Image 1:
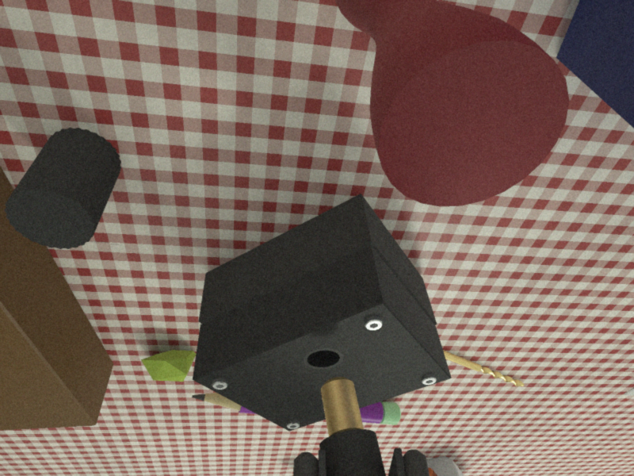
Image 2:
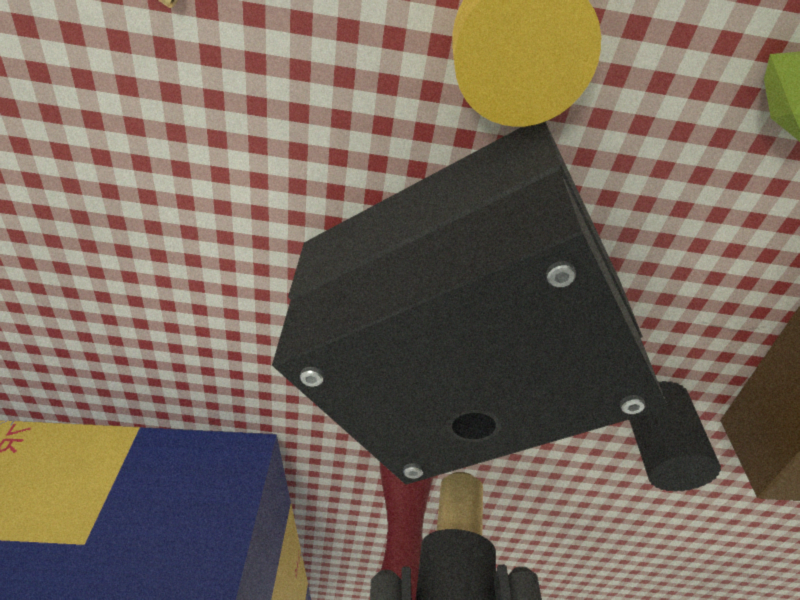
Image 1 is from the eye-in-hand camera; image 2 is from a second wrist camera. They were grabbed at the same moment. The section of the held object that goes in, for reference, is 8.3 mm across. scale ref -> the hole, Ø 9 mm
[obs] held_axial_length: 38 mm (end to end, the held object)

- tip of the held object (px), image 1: (336, 382)
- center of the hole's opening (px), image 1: (323, 358)
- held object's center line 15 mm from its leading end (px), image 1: (348, 444)
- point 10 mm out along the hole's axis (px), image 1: (326, 393)
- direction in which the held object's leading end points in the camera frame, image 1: [-0.16, -0.73, 0.66]
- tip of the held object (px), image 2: (462, 480)
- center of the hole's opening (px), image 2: (473, 426)
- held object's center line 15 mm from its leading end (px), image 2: (458, 554)
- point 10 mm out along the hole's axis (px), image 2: (476, 469)
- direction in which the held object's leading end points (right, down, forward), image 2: [0.14, -0.62, 0.77]
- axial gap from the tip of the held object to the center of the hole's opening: 0.95 cm
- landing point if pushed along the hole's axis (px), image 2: (460, 439)
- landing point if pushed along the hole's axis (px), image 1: (332, 348)

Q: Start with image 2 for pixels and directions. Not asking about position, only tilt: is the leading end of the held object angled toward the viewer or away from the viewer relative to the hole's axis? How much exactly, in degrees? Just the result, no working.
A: away, 4 deg

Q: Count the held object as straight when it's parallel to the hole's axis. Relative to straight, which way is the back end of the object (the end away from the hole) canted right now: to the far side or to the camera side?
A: Camera side

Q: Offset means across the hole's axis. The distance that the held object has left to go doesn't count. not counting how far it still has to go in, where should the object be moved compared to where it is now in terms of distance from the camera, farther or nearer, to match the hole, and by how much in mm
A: nearer, 4.6 mm

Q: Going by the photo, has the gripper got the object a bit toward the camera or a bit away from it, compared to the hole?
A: A bit away from the camera, 4.6 mm.
